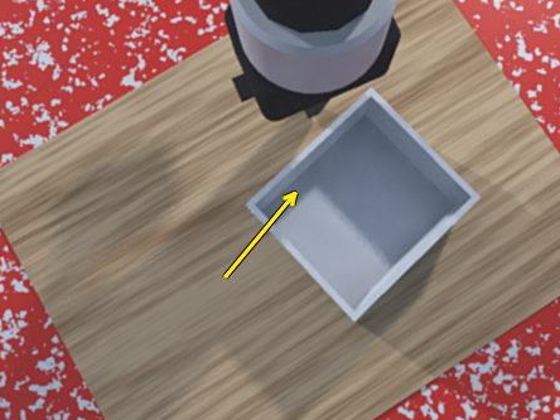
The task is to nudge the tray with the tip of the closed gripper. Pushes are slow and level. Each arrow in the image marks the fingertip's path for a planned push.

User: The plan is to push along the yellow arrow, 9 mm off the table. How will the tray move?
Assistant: It slides, and turns clockwise by about 25° (seen from above).
